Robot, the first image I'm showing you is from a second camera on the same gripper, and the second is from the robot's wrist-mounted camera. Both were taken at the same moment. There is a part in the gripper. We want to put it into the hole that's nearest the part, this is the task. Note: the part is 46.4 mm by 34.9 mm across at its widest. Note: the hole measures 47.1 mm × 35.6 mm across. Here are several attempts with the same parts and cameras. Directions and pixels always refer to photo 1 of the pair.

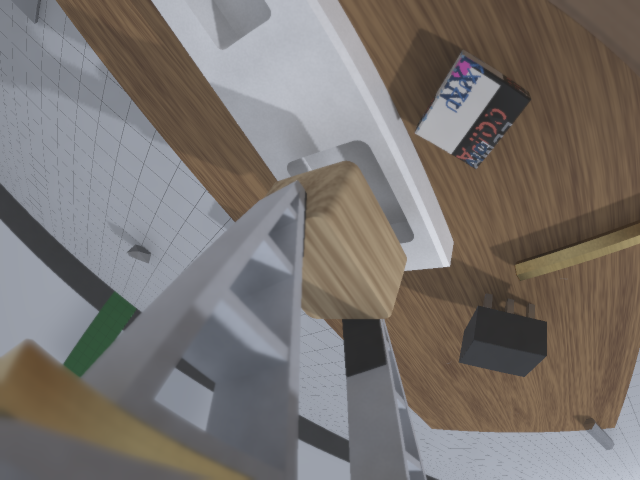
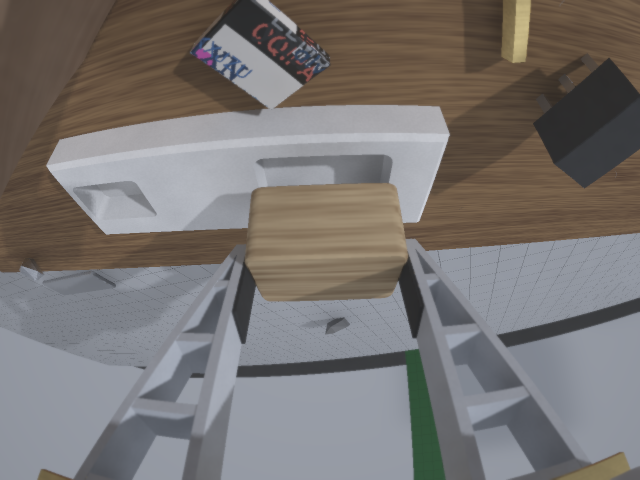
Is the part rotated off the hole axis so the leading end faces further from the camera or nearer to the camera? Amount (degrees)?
0 deg
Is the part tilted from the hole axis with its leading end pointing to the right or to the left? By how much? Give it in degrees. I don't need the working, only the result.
0 deg
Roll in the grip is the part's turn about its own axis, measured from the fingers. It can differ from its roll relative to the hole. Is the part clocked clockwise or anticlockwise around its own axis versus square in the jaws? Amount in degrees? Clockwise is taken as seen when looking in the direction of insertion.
0 deg
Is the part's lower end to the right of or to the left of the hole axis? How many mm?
0 mm
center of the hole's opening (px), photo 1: [351, 202]
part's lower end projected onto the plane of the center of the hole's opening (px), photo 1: [351, 202]
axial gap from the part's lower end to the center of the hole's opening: 11 mm

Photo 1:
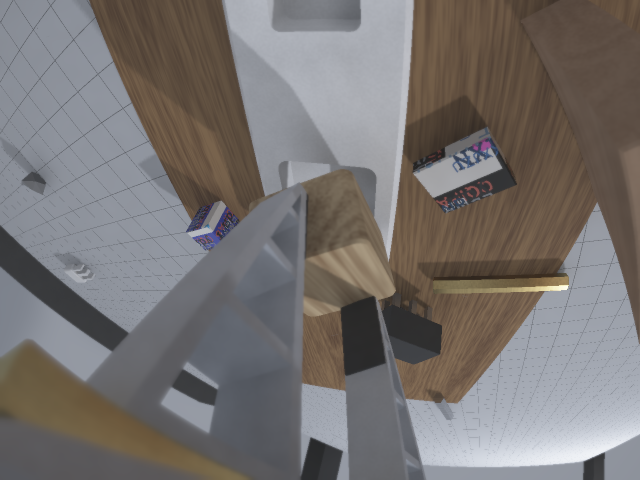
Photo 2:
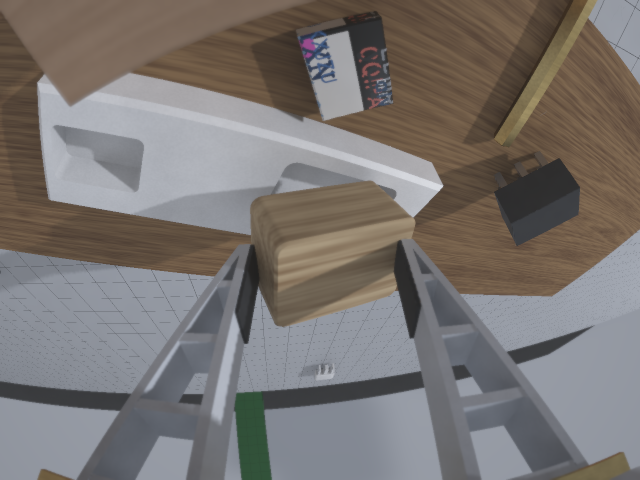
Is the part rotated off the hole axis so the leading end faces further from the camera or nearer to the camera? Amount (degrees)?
nearer, 4 deg
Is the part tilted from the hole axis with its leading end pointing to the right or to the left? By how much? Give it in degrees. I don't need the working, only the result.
left, 21 deg
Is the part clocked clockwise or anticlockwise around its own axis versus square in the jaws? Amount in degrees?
clockwise, 8 deg
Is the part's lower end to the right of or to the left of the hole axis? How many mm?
left, 2 mm
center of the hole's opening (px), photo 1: [328, 211]
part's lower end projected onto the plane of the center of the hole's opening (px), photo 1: [328, 196]
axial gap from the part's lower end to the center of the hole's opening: 12 mm

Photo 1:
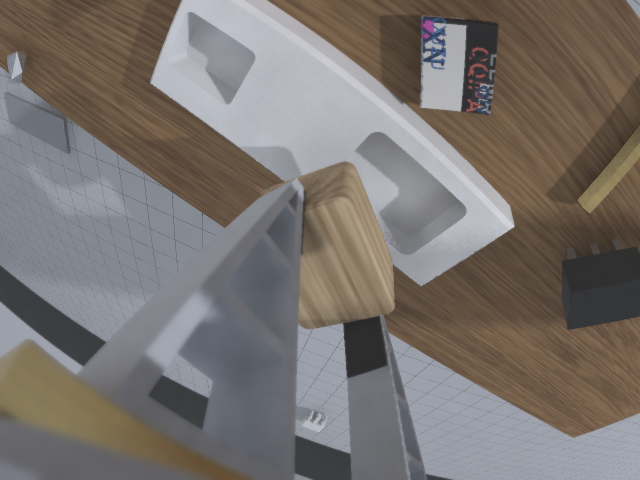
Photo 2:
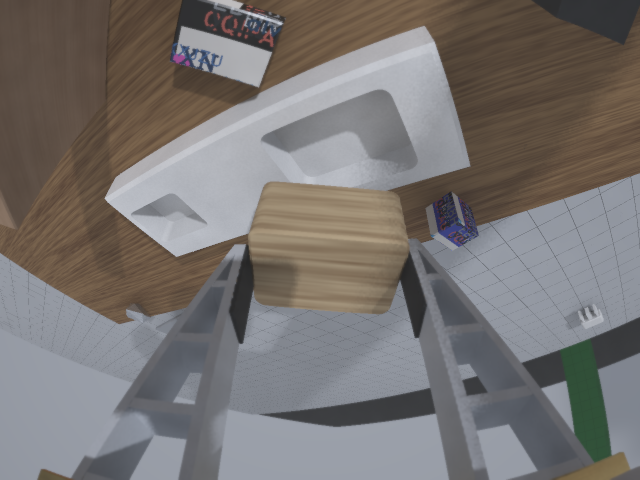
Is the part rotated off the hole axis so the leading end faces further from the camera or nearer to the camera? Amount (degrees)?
further, 8 deg
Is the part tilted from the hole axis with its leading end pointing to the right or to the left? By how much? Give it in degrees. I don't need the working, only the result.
left, 8 deg
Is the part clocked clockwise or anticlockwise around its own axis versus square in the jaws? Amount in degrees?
clockwise, 6 deg
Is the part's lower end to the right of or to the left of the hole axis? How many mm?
left, 19 mm
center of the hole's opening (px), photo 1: [394, 199]
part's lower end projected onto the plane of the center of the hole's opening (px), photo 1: [340, 204]
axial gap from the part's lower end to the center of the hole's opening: 16 mm

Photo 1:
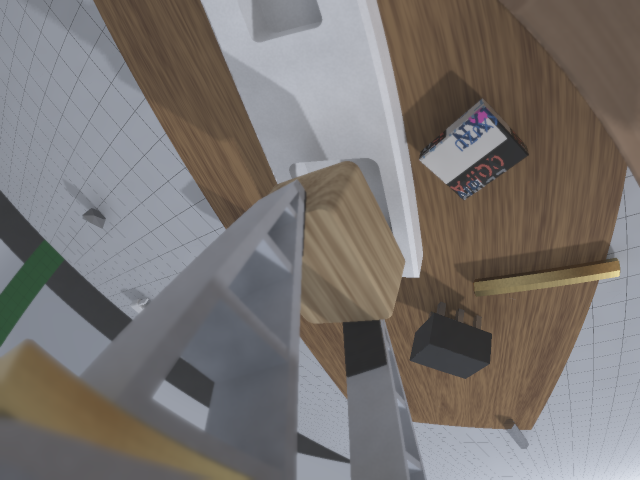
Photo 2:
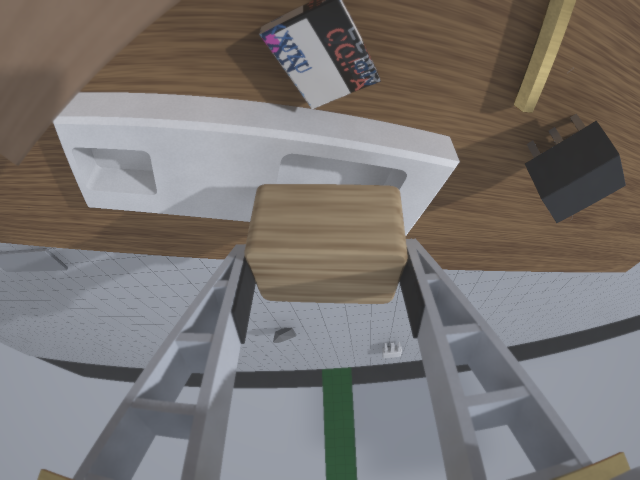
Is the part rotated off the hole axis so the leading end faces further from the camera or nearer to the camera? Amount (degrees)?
further, 4 deg
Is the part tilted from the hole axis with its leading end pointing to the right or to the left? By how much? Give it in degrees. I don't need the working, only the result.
right, 2 deg
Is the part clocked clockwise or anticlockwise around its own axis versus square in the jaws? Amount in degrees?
0 deg
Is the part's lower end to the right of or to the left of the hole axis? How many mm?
right, 1 mm
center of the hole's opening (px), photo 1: [344, 210]
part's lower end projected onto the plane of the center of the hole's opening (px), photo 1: [351, 200]
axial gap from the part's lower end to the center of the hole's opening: 14 mm
